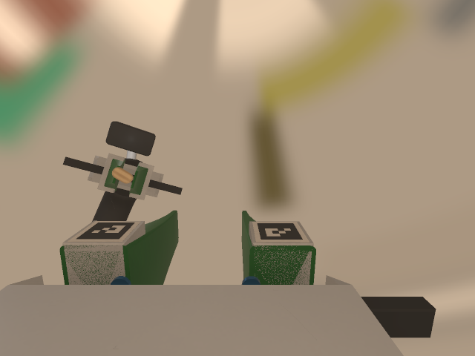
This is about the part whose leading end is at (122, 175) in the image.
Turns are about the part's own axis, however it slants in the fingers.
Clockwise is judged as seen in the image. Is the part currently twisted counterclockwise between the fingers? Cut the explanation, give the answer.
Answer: No
